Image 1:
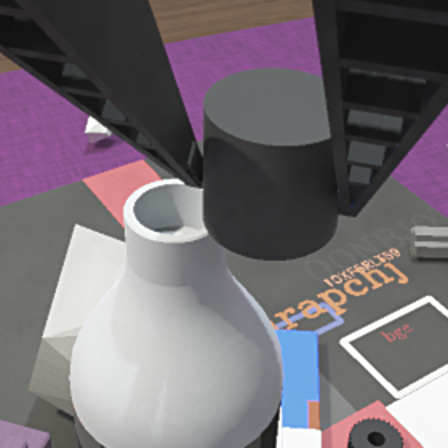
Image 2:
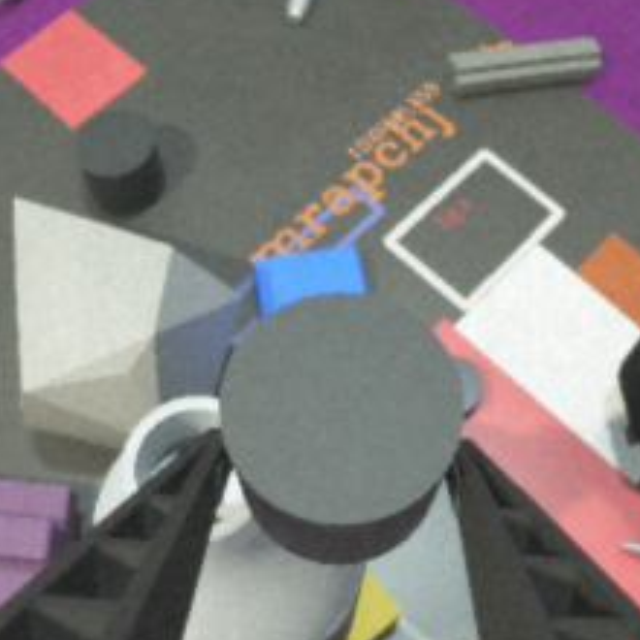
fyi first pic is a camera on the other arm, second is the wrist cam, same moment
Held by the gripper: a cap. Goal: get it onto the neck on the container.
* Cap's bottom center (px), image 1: (269, 217)
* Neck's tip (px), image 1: (175, 208)
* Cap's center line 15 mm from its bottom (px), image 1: (274, 155)
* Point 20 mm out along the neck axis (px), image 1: (173, 126)
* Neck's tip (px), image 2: (194, 467)
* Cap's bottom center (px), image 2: (339, 466)
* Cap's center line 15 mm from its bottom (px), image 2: (340, 433)
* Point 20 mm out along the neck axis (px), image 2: (173, 422)
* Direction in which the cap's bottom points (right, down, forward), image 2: [-0.02, 0.35, 0.94]
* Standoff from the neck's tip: 0.19 cm
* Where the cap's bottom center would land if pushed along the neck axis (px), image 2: (339, 470)
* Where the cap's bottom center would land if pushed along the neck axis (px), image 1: (269, 224)
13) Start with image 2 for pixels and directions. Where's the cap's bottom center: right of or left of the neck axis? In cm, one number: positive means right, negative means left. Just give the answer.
1.94
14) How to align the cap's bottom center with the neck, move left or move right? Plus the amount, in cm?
1.94 cm left
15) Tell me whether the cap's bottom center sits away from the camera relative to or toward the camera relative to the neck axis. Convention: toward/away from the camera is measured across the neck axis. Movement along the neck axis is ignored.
Toward
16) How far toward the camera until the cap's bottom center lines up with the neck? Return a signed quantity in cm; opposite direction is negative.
-0.50
